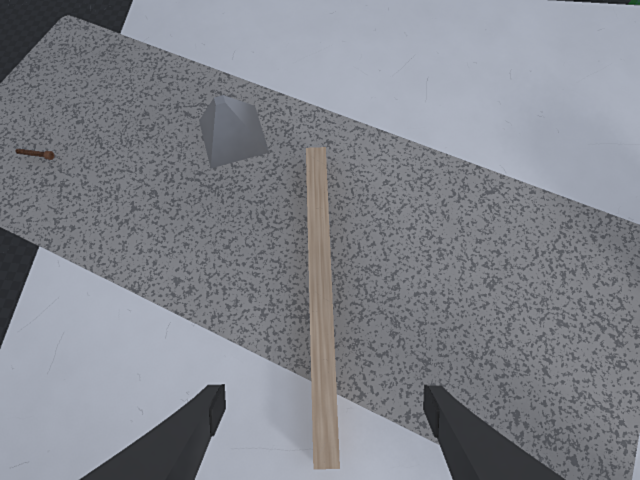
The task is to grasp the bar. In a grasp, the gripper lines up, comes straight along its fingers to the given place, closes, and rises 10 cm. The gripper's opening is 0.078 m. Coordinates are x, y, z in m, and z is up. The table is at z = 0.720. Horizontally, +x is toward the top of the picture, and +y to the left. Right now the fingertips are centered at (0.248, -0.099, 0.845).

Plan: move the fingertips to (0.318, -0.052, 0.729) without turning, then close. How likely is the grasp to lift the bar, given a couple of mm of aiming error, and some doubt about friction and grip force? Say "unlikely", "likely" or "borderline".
unlikely

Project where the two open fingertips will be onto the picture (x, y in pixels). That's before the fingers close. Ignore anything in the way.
(209, 288) and (314, 288)

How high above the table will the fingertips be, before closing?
0.009 m
